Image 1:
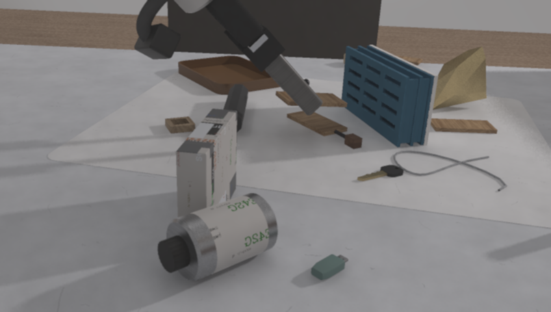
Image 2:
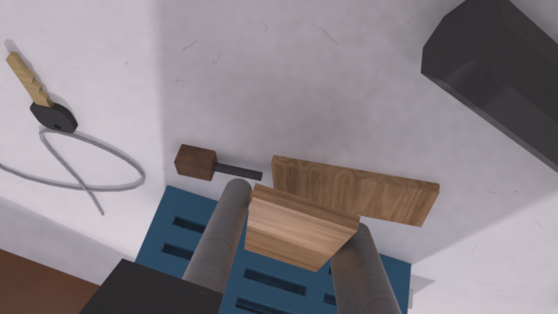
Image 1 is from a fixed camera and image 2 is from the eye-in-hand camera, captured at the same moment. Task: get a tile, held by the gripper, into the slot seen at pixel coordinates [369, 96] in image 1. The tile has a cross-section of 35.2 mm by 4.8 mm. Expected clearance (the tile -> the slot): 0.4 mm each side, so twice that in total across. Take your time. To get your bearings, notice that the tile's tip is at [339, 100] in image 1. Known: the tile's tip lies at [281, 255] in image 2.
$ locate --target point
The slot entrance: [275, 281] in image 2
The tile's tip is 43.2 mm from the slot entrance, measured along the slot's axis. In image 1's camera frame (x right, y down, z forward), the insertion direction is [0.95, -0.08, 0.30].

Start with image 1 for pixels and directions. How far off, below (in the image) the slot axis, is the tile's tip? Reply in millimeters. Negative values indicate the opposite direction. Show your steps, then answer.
Tip at [339, 100], slot at [369, 96]
Gap along the axis ≈ 43.2 mm
Pushed straight in, it lands at [372, 98]
Its miss has a component of 1.5 px toward the bottom of the picture
Scale that way ≈ 0.84 px/mm
Offset = 1.5 / 0.84 = 1.8 mm
Answer: 1.8

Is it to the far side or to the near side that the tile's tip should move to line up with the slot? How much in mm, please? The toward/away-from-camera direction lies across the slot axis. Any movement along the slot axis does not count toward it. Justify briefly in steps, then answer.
Image 1: tip at [339, 100], slot at [369, 96]
Image 2: tip at [281, 255], slot at [275, 281]
Let g be the gap along the axis, d the offset away from image 1's camera, and s the offset downward in image 1
s ≈ 1.8 mm
In image 1 it looks 35.2 mm out along the axis: 0.89 g + 0.46 d = 35.2
In image 2 it looks -6.2 mm across the axis (right is positive): 0.68 d - 0.73 s = -6.2
Solving: g = 43.3 mm, d = -7.2 mm
Answer: 7.2 mm to the far side

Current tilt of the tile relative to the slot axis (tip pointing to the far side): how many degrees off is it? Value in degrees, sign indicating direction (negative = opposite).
8

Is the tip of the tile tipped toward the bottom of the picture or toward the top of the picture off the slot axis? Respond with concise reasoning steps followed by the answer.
Tip at [339, 100]
50 mm back along its center line: [301, 98]
If it were straight, that would be at [299, 102]
The difference has a component of 3.4 px toward the top of the picture
At about 0.89 px/mm, that's 3.4 / 0.89 = 3.8 mm
Its rear end leans asin(3.8 / 50) = 4° that way, so its tip points toward the bottom of the picture
Answer: Down

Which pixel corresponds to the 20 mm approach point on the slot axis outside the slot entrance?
[354, 97]

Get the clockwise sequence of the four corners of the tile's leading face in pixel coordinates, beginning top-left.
[332, 93], [347, 103], [346, 107], [331, 97]

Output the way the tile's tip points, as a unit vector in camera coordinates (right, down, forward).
[0.90, -0.02, 0.43]

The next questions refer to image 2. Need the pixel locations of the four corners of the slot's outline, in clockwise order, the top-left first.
[246, 266], [307, 286], [305, 296], [243, 276]

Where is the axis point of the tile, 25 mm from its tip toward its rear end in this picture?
[287, 243]

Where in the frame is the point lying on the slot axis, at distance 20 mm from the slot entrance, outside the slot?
[284, 272]

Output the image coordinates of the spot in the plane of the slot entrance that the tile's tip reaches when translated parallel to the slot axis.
[262, 278]

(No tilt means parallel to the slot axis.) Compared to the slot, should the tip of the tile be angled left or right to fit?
Left.

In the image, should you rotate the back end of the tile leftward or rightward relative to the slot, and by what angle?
Rightward, 8°
